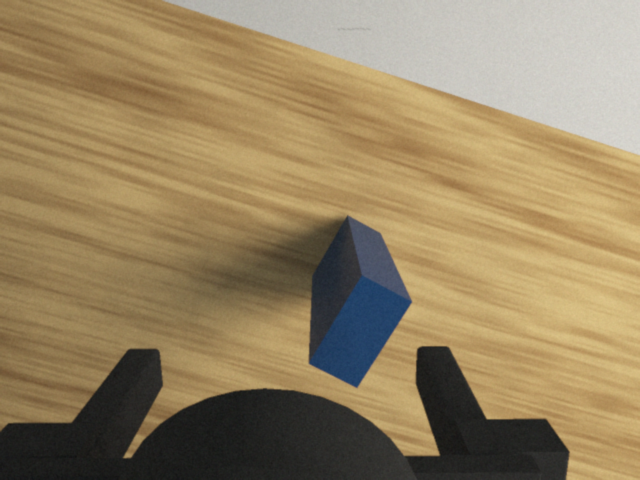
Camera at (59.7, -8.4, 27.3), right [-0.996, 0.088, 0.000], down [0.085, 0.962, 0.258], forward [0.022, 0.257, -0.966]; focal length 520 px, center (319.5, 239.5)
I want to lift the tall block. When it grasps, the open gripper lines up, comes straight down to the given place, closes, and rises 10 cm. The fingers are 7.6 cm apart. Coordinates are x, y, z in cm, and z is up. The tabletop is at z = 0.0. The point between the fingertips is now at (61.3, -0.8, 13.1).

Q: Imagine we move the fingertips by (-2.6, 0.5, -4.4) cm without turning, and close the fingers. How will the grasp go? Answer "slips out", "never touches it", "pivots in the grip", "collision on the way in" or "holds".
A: holds

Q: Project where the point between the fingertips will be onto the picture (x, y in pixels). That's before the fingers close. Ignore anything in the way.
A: (365, 314)

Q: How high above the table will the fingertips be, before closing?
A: 8.7 cm
